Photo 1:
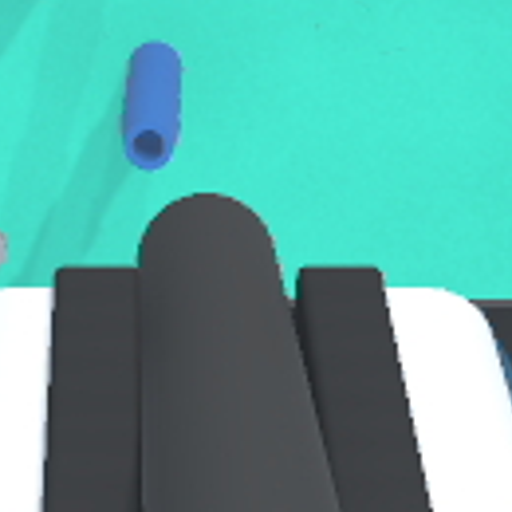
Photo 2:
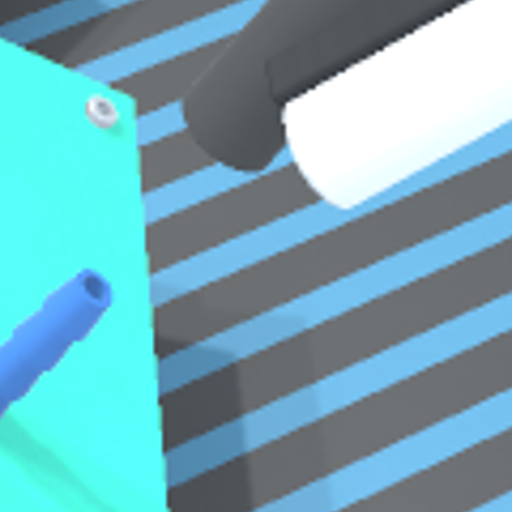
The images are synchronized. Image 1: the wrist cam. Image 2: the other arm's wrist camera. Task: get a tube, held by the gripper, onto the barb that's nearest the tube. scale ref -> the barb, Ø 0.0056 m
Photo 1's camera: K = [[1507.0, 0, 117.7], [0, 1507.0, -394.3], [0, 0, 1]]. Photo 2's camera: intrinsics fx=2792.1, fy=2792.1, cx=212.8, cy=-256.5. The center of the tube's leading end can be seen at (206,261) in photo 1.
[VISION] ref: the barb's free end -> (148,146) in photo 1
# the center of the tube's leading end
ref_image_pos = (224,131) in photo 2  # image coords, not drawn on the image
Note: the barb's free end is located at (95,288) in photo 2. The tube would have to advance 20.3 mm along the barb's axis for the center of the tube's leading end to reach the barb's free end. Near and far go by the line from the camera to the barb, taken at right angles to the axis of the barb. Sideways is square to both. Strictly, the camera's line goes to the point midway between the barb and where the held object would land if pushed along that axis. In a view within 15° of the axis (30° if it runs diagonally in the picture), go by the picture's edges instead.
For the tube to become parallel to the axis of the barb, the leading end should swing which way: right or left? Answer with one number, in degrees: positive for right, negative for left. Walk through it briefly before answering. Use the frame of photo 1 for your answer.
Leading end at (206,261)
20 mm back along its center line: (225,401)
If it were straight, that would be at (208,408)
The difference has a component of 16.7 px right
At about 16.4 px/mm, that's 16.7 / 16.4 = 1.0 mm
Its rear end leans asin(1.0 / 20) = 3° that way, so its leading end points left
Answer: 3

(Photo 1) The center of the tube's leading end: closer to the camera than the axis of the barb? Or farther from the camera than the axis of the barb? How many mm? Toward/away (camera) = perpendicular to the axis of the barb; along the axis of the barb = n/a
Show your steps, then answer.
Photo 1: leading end at (206,261), barb at (148,146)
Photo 2: leading end at (224,131), barb at (95,288)
Let g be the gap along the axis, d the offset away from photo 1's camera, and s the offset to the right in photo 1
s ≈ 5.0 mm
In photo 1 it looks 7.6 mm out along the axis: 0.35 g + 0.93 d - 0.05 s = 7.6
In photo 2 it looks 18.9 mm out along the axis: 0.79 g + 0.33 d + 0.51 s = 18.9
Solving: g = 20.4 mm, d = 0.8 mm
Answer: 0.8 mm farther

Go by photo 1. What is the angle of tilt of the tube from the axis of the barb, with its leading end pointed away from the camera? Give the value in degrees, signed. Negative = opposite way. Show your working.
If it were straight, the tube would be seen about 24° from end-on
It's seen about 23° from end-on
Its rear end leans 24 - 23 = 1° closer to the camera, so its leading end points farther from the camera
Answer: 1
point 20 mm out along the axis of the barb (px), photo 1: (139,245)
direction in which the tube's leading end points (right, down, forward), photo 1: [0.00, 0.01, 1.00]
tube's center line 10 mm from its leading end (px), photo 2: (286,63)
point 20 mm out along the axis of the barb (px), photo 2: (218,168)
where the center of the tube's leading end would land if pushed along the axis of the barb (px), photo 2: (101,252)
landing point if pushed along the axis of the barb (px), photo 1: (204,157)
